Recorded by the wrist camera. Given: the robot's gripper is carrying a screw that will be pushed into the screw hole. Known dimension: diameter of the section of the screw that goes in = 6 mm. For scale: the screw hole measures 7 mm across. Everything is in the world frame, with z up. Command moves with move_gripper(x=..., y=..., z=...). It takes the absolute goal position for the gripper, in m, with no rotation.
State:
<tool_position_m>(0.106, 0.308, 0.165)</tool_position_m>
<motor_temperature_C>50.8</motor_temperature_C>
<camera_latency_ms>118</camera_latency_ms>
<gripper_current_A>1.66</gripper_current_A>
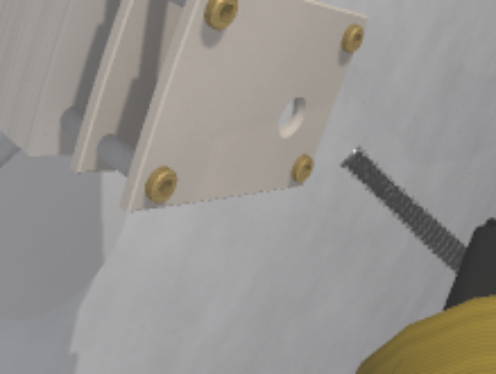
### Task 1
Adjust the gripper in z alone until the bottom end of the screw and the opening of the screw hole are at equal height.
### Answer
move_gripper(x=0.106, y=0.308, z=0.148)
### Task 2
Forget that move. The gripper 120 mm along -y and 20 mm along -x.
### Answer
move_gripper(x=0.086, y=0.188, z=0.165)
